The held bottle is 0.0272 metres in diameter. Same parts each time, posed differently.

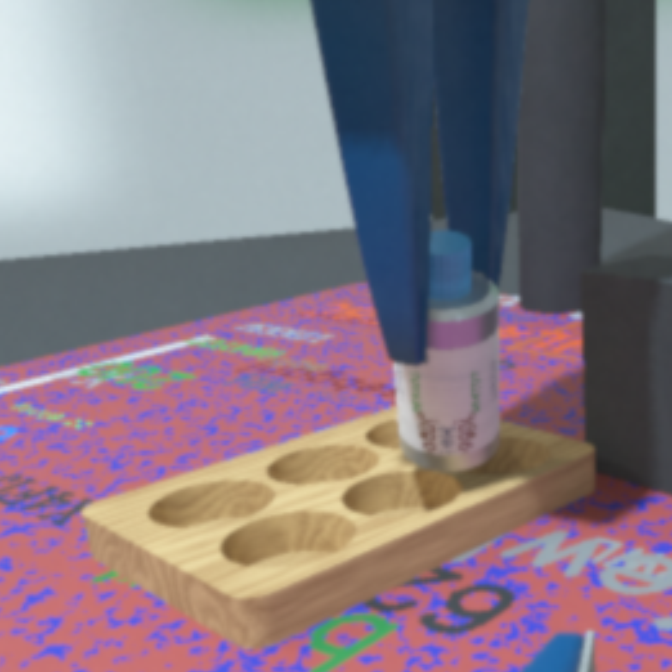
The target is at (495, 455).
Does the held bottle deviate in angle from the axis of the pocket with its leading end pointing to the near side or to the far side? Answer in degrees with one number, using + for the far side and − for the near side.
16.6
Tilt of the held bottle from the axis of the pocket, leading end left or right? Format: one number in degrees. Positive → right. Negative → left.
-2.3
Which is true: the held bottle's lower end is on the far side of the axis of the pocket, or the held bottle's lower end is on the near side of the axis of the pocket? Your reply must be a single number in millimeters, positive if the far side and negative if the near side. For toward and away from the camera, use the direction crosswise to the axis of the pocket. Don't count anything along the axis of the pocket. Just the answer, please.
-13
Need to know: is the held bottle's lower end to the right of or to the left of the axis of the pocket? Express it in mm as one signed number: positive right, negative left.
-13

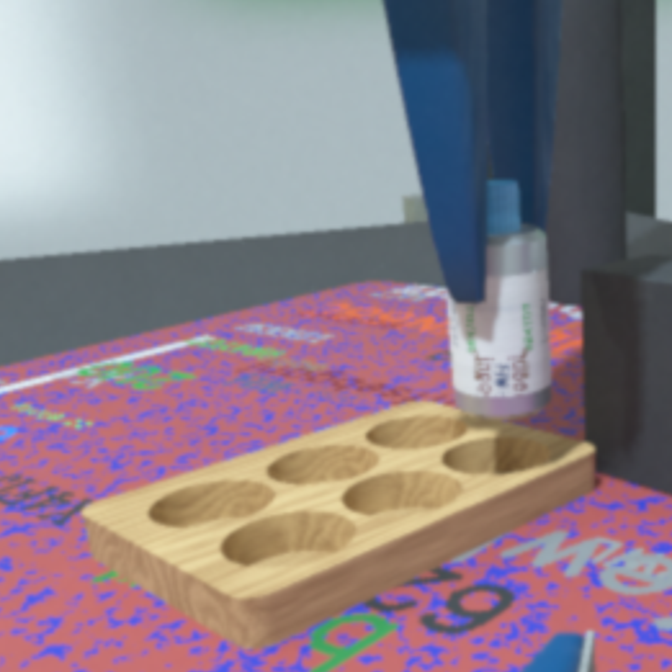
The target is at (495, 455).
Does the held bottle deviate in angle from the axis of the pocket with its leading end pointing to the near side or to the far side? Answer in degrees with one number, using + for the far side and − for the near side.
0.9
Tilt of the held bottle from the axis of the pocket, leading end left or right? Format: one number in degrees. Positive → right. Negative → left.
-0.1
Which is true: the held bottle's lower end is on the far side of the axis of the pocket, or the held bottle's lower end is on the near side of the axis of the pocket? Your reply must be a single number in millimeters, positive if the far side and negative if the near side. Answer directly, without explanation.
-7
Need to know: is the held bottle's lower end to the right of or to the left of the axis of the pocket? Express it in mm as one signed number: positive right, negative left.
3

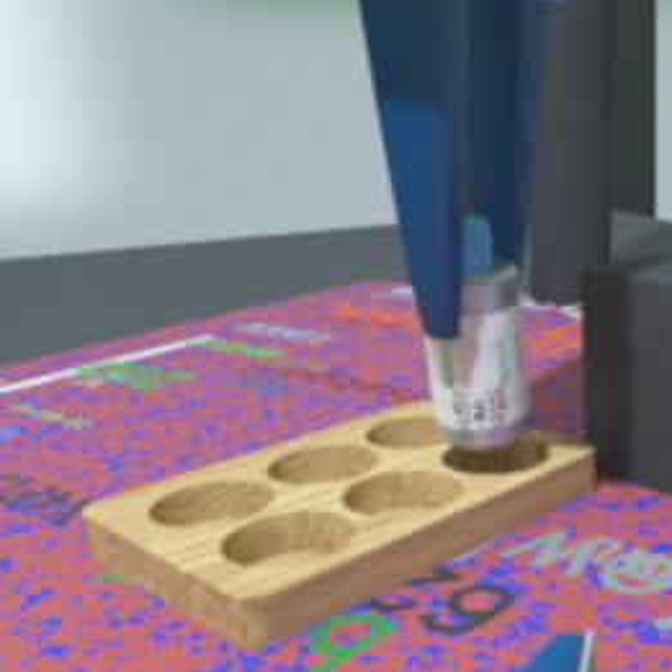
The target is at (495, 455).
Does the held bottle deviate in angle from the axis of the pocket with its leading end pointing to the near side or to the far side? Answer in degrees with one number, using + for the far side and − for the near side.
4.0
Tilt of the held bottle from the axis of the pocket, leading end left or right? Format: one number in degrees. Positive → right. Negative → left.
2.0
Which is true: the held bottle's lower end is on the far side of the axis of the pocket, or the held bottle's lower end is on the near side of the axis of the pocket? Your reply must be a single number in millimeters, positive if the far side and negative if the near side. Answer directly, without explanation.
-1
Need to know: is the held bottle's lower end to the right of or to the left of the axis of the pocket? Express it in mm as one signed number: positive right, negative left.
-3

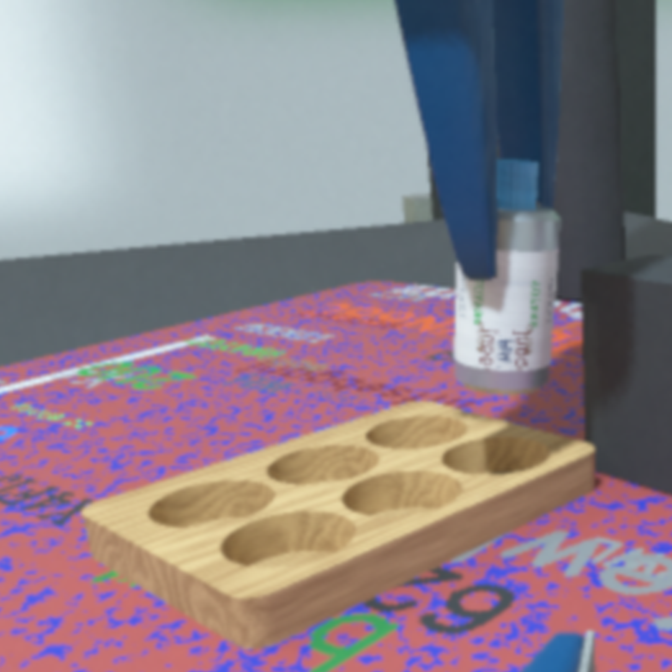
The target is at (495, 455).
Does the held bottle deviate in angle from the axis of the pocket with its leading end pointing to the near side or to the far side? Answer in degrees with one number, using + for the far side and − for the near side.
-0.9
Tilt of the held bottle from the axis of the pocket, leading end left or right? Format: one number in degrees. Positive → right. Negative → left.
-6.0
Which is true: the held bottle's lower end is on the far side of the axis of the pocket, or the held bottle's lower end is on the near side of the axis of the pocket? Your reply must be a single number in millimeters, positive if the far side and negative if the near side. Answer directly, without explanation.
-1
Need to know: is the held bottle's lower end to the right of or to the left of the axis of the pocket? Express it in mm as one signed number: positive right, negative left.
3

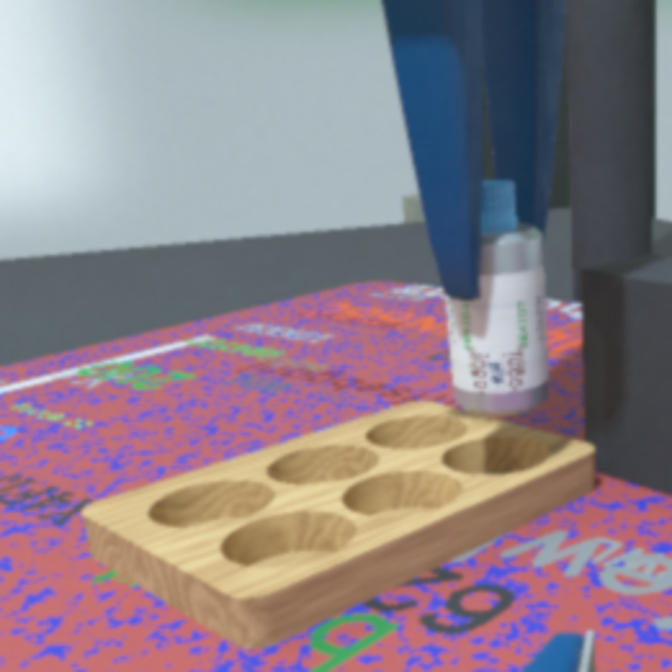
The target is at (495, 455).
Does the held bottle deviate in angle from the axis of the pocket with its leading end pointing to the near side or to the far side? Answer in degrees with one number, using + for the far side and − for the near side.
0.8
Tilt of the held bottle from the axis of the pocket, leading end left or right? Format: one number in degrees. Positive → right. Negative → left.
0.6
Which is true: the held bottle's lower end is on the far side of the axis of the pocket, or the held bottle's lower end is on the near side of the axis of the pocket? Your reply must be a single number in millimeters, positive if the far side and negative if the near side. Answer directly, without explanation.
-1
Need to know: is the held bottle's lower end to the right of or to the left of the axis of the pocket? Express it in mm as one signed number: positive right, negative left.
3

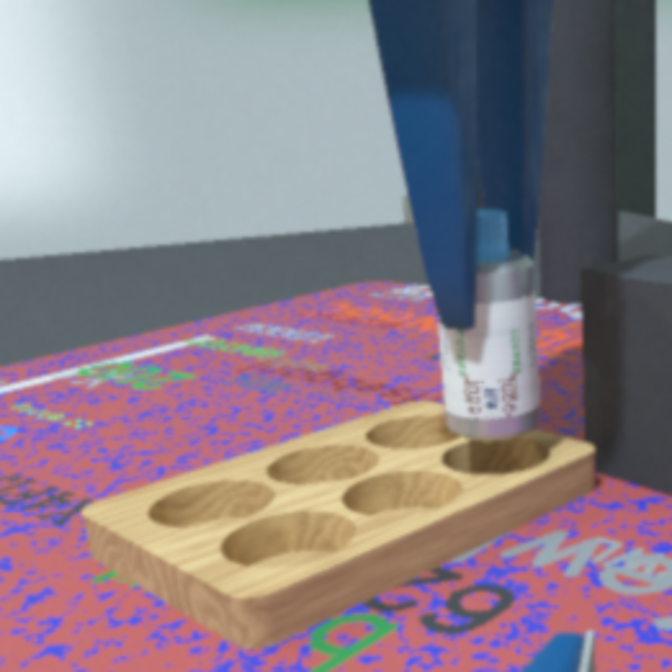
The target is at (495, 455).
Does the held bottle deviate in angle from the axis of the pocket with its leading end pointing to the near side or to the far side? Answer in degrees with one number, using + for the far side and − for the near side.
0.0
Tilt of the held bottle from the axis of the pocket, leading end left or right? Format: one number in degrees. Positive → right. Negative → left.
0.0
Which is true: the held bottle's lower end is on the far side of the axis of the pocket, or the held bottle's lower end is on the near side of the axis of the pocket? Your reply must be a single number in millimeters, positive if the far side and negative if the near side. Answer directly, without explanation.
0
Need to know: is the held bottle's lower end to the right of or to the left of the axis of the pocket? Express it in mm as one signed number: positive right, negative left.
0

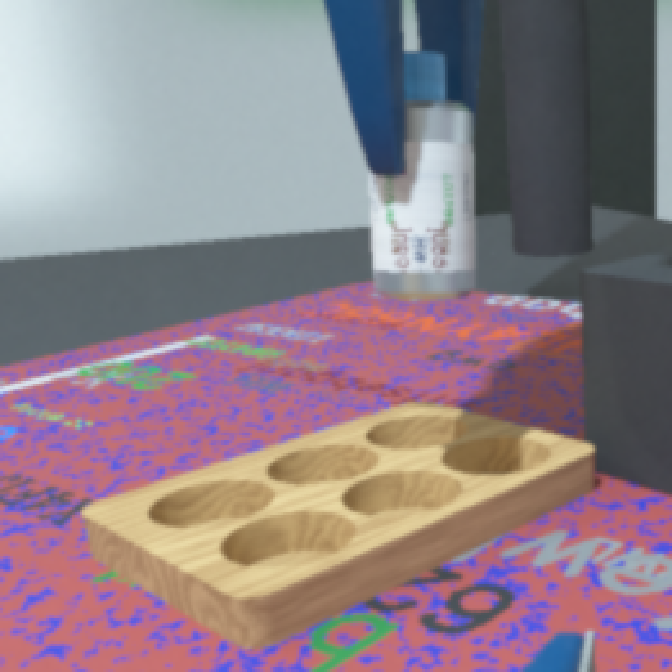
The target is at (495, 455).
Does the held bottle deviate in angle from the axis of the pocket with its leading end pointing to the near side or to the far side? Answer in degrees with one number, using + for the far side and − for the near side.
-6.1
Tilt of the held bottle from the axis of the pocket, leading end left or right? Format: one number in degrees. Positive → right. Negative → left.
-2.8
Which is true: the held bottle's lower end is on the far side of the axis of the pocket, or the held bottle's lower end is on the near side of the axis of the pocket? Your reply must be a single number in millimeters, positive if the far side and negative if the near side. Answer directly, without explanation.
-3
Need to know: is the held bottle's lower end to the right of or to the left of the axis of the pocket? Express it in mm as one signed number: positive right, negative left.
-16

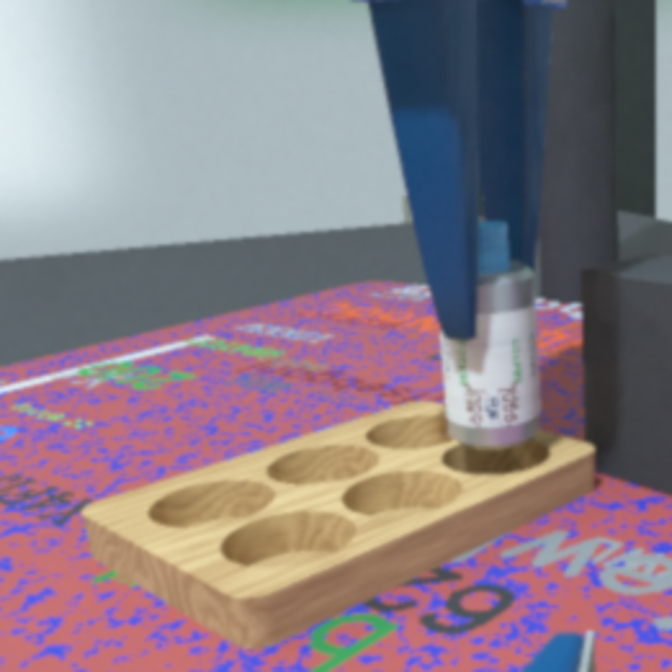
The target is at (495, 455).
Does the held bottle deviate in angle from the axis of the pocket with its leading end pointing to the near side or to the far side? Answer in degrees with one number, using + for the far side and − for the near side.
0.0
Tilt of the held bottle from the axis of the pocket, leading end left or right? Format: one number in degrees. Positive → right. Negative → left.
0.1
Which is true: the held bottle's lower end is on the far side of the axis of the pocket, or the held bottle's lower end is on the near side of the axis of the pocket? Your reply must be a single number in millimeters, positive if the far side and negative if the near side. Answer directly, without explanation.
2
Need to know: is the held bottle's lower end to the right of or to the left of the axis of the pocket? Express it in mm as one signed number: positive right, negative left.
0
